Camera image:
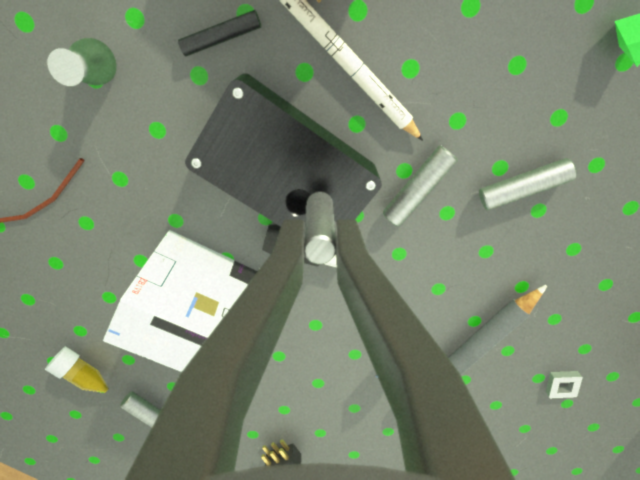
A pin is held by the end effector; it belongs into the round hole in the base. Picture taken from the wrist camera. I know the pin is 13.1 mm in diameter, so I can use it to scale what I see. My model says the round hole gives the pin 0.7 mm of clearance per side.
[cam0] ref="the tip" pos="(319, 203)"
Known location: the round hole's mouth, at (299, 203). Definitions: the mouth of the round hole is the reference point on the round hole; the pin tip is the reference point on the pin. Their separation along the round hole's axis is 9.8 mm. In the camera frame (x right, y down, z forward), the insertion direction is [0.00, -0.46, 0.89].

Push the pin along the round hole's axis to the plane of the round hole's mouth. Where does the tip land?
(319, 196)

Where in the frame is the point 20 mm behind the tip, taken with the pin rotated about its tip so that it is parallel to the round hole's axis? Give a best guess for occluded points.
(319, 220)

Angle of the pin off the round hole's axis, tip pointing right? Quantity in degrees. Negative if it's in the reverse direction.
0.0

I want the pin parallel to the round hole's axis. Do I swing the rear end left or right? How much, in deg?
0.0 degrees

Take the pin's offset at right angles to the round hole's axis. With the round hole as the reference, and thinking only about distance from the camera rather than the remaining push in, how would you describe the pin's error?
Closer to the camera than the target

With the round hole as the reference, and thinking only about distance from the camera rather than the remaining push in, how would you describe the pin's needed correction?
Further from the camera

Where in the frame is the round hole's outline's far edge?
(298, 215)

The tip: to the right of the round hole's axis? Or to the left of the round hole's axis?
Right
